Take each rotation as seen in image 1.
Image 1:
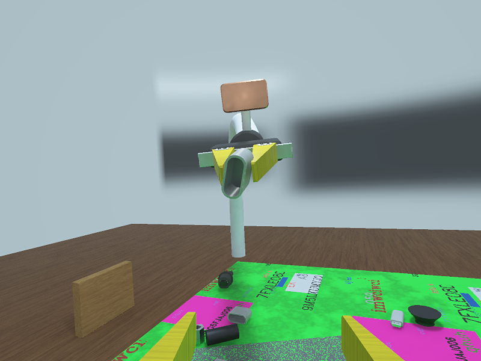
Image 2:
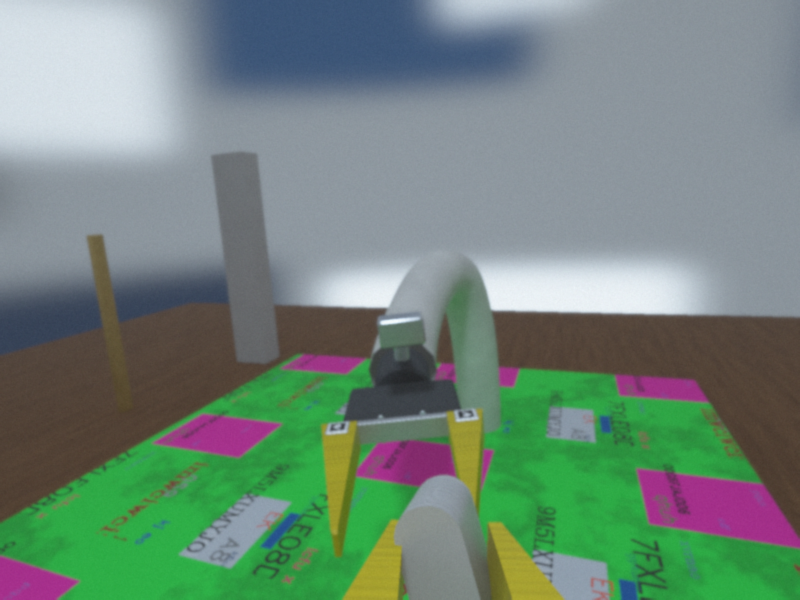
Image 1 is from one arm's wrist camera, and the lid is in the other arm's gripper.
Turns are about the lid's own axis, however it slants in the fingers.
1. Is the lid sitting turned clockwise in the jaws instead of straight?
Yes
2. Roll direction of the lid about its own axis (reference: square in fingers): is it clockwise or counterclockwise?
Clockwise
